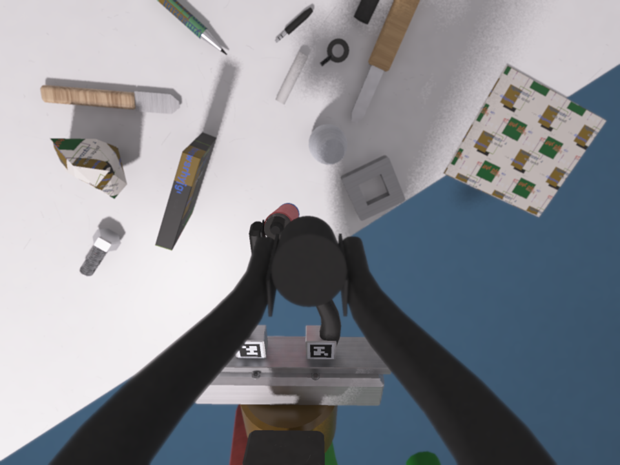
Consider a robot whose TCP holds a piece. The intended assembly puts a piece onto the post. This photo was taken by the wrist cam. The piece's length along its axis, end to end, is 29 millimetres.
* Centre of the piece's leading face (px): (307, 243)

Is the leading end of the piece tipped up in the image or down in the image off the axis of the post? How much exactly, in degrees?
Up, 2°

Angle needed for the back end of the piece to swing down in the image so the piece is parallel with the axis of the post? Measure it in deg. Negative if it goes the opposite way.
-2

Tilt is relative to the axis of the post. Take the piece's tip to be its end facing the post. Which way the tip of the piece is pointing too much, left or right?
It points too much to the left.
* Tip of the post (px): (275, 230)
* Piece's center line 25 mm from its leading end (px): (308, 266)
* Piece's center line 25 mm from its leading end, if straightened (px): (305, 261)

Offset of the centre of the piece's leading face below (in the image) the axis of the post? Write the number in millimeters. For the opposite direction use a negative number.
-3.2
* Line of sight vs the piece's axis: 12°
